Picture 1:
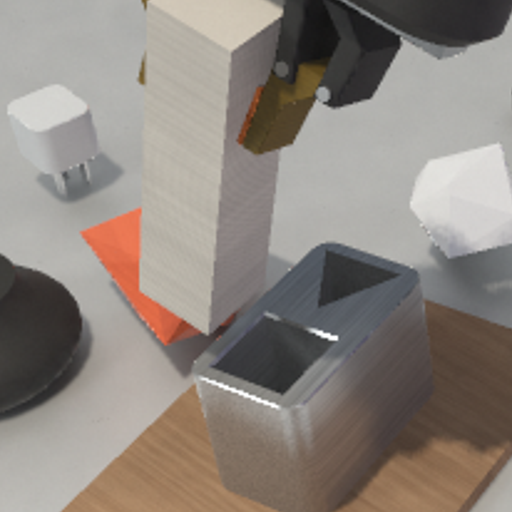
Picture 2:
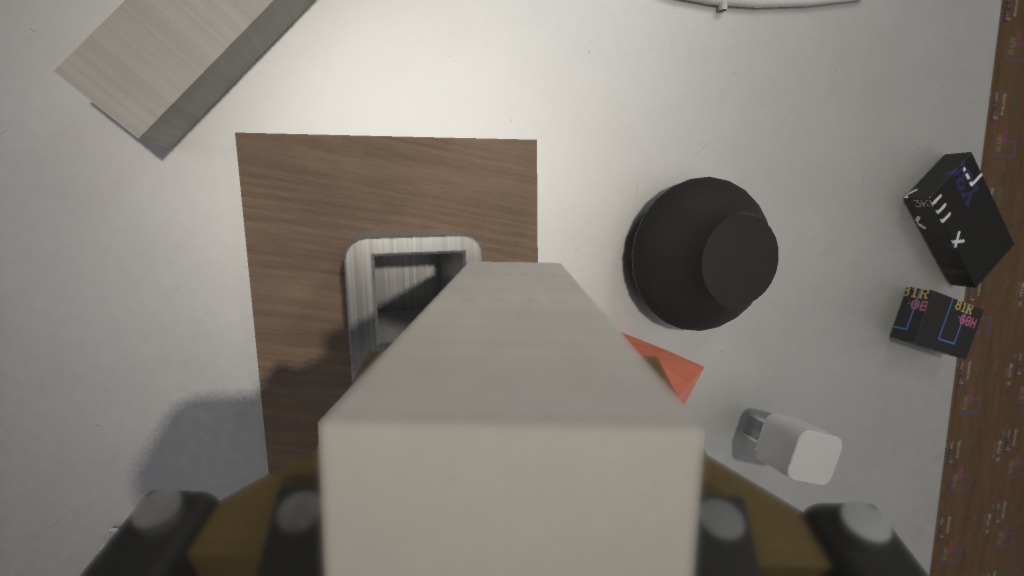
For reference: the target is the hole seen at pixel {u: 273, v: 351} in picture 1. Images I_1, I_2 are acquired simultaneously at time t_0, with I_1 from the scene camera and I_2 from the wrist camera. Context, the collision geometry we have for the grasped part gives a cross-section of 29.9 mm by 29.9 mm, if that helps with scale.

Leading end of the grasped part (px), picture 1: [202, 288]
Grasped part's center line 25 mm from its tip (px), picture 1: [206, 240]
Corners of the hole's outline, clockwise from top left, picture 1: [210, 365], [264, 313], [334, 338], [282, 392]
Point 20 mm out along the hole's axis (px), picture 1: [264, 308]
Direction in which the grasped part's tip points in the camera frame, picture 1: [-0.24, 0.65, 0.72]
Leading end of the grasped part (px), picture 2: [514, 306]
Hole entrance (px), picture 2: [421, 298]
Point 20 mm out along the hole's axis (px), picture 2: [428, 308]
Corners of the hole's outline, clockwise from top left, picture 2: [374, 256], [463, 253], [465, 336], [379, 344]
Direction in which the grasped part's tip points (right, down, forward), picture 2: [0.01, -0.15, 0.99]
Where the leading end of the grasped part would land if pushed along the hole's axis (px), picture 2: [501, 298]
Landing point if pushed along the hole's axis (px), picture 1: [211, 324]

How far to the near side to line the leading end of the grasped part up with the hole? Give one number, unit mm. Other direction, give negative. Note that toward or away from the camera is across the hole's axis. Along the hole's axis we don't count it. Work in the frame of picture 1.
+21.9

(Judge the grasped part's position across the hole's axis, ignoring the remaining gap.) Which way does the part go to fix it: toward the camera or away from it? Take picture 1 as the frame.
Toward the camera, 21.9 mm.

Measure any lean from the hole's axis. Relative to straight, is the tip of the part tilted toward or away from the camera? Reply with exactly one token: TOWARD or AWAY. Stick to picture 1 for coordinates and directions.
AWAY

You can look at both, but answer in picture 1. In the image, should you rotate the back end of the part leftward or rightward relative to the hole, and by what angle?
Leftward, 11.3°

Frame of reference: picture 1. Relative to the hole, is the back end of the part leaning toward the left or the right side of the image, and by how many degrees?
Toward the right side, 11.3 degrees

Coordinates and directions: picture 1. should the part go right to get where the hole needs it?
yes

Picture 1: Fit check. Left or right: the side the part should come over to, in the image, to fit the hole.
Right

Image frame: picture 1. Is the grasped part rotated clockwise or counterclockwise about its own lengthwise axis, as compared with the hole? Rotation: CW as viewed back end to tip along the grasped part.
Clockwise

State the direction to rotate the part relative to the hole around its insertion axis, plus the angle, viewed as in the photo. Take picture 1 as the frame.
counterclockwise, 1.8°

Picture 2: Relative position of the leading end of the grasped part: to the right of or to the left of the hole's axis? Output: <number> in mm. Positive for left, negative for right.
-28.7

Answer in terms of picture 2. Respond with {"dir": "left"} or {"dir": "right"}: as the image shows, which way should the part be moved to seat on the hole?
{"dir": "left"}
